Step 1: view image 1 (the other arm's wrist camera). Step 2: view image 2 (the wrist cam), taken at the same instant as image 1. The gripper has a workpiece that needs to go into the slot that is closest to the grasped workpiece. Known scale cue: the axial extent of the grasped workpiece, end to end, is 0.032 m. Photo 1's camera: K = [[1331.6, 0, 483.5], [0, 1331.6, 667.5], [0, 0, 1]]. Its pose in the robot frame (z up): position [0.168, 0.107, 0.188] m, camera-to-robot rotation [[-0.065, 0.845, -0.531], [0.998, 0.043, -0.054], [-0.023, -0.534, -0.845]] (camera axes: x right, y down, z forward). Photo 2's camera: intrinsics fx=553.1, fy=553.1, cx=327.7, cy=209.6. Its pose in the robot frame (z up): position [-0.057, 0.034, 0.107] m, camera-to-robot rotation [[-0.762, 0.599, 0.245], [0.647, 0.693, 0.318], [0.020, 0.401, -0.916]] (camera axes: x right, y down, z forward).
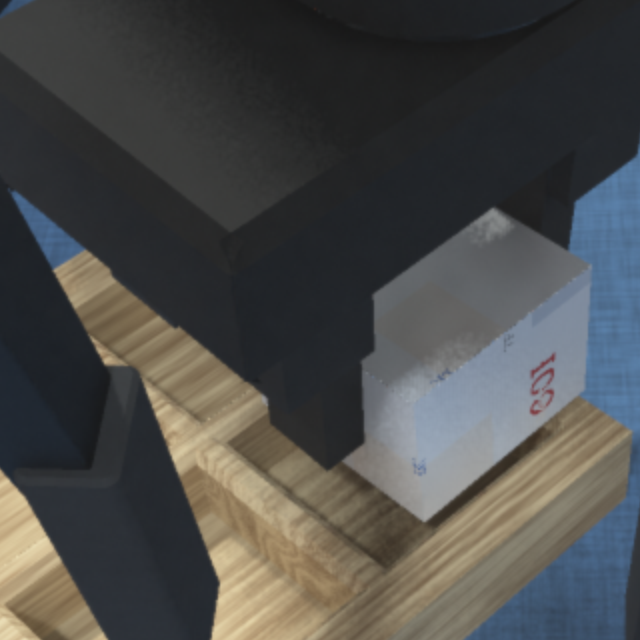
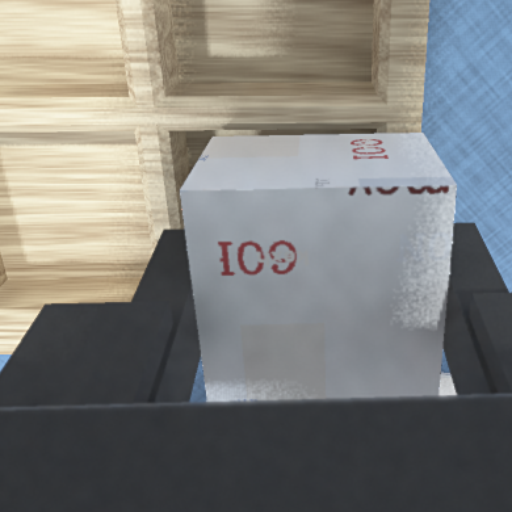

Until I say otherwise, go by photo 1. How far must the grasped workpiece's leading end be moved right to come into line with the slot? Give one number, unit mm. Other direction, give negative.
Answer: -7.8
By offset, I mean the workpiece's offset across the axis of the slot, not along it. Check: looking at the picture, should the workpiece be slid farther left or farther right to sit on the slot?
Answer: Farther left
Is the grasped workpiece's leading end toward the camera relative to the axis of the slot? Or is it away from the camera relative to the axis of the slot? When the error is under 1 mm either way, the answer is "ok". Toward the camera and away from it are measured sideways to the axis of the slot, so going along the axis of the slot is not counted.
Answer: Away
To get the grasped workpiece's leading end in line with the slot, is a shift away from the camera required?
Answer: No
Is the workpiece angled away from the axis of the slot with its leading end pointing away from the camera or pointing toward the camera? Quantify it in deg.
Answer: 0°
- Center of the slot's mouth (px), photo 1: (388, 431)
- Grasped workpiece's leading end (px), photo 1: (423, 396)
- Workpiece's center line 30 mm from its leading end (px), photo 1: (413, 281)
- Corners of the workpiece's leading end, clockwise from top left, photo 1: (262, 402), (422, 284), (584, 390), (424, 522)
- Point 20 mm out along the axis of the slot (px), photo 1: (379, 358)
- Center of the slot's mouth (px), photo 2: (276, 227)
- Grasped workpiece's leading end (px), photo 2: (320, 229)
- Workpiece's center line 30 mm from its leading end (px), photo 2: (321, 299)
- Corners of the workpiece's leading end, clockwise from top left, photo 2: (212, 136), (422, 132), (412, 309), (230, 313)
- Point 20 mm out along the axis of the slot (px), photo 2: (270, 268)
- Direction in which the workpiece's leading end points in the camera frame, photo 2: [-0.02, -0.40, 0.92]
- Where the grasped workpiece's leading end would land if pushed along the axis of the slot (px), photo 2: (320, 226)
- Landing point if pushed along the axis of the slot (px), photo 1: (424, 402)
